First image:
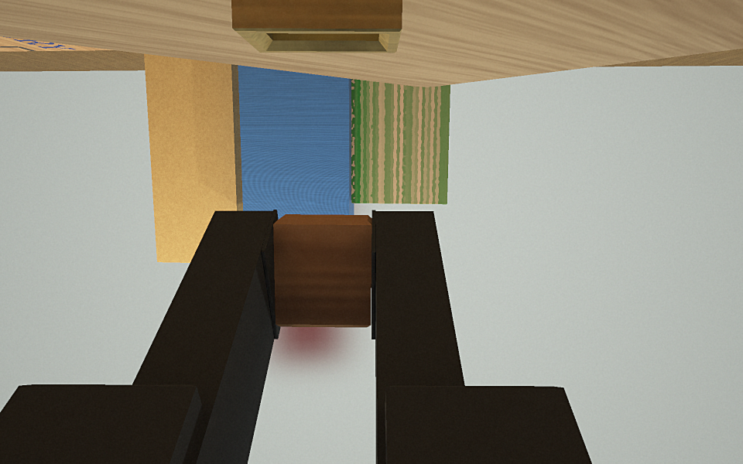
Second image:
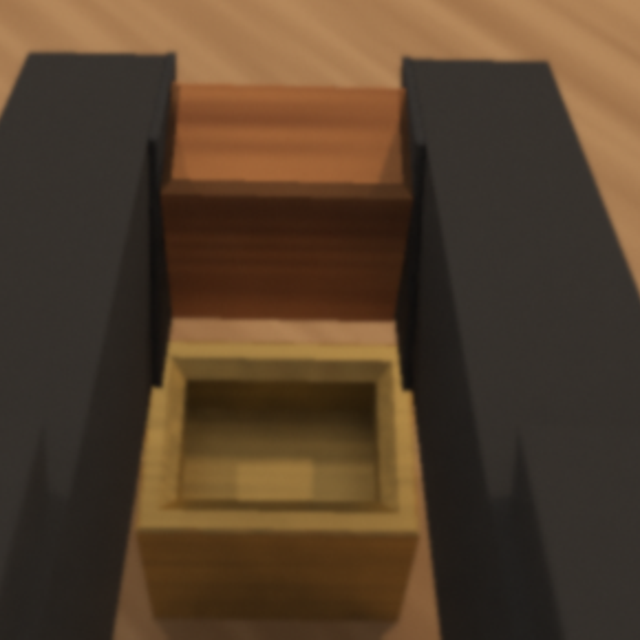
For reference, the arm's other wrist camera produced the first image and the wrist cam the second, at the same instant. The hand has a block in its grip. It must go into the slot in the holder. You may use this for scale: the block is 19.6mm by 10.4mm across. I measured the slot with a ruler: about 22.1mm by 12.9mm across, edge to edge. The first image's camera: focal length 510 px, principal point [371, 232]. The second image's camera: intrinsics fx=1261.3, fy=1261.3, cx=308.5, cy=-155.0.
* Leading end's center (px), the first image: [324, 217]
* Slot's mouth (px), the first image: [322, 43]
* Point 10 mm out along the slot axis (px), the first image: [323, 95]
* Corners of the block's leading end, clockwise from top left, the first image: [278, 219], [285, 214], [368, 214], [367, 220]
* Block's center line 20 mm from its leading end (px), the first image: [325, 309]
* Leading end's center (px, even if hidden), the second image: [284, 270]
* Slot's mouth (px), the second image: [280, 431]
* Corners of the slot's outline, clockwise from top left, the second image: [184, 372], [377, 375], [381, 495], [175, 492]
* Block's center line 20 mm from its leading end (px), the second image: [287, 149]
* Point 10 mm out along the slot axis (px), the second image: [280, 393]
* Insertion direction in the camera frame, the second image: [-0.03, 0.72, 0.69]
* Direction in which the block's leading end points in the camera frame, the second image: [-0.03, 0.72, 0.69]
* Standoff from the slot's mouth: 34.6 mm
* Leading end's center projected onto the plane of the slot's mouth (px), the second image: [280, 422]
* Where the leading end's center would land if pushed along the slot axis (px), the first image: [323, 44]

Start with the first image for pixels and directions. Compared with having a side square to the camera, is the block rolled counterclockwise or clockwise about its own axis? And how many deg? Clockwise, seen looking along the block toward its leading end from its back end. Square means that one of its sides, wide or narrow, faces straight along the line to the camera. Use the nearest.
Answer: Counterclockwise, 5°

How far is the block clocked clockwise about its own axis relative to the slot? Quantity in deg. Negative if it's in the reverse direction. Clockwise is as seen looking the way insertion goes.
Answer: 0

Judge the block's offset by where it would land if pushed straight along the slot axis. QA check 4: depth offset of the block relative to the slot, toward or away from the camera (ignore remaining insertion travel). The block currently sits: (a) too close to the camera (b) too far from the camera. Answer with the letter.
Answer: b

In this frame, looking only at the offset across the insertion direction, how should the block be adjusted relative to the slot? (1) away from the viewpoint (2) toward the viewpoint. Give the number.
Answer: 2

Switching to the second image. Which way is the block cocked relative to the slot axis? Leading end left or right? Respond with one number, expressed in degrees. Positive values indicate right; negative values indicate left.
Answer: 0

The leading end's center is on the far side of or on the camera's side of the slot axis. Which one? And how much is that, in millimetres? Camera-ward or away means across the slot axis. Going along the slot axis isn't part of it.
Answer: Far side, 1.0 mm
